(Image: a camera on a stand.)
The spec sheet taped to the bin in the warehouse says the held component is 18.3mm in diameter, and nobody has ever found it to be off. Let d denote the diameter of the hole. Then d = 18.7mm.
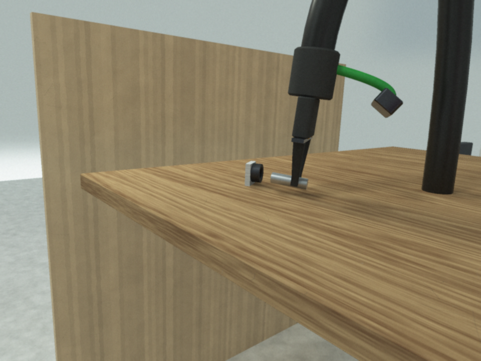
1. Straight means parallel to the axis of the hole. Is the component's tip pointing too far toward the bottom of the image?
No
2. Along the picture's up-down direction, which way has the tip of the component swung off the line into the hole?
Upward
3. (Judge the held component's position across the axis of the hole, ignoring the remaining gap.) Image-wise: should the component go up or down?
Up
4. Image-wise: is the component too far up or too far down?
Too far down
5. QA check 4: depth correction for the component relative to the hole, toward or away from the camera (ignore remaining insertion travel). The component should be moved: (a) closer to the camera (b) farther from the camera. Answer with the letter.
b
